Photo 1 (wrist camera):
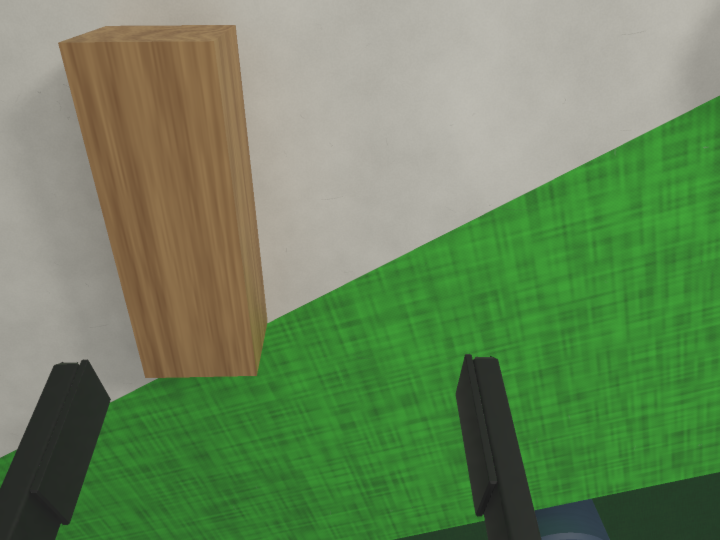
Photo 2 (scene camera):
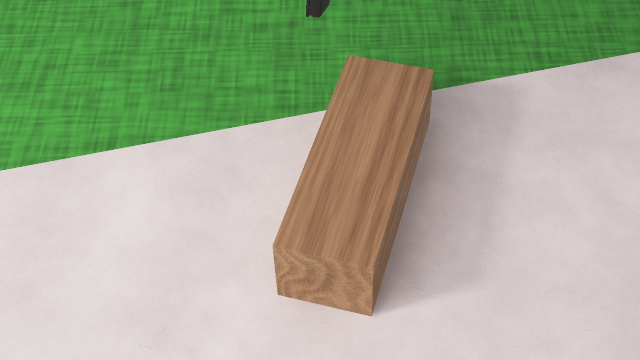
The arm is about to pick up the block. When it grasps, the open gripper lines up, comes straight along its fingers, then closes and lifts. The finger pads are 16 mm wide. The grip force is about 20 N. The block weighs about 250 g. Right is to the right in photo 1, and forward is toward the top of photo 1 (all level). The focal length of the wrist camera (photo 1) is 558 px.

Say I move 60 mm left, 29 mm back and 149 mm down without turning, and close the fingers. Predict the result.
It's held firmly, and lifts cleanly.

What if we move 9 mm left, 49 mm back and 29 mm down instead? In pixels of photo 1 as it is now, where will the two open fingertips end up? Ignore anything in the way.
(142, 436) and (400, 431)
